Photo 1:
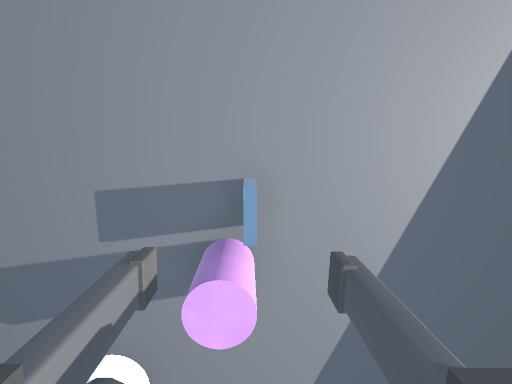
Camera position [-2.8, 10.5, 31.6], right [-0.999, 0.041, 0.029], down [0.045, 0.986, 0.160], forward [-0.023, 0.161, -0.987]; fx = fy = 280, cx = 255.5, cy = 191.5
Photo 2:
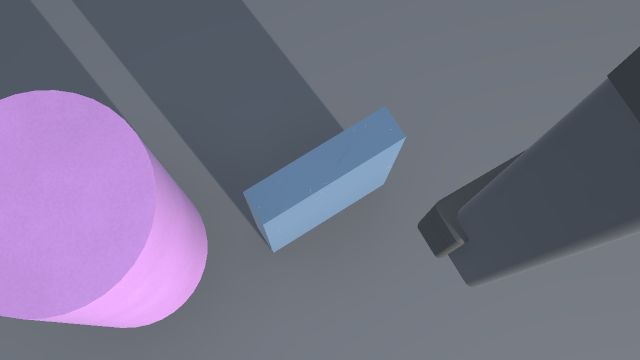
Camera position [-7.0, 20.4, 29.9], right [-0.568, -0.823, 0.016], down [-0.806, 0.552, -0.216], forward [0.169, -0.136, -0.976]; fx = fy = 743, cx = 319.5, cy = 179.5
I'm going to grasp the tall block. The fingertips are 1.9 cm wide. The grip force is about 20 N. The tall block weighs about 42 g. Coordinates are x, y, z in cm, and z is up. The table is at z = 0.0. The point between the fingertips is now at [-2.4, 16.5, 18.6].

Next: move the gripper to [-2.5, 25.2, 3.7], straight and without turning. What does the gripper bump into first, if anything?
The cylinder

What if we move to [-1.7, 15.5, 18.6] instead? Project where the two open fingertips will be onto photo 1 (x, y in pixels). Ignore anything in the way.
[139, 249] and [314, 253]

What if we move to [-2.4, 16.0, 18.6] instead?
[156, 258] and [328, 261]

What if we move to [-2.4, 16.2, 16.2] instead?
[170, 245] and [316, 248]

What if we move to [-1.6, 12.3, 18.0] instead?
[136, 180] and [309, 185]
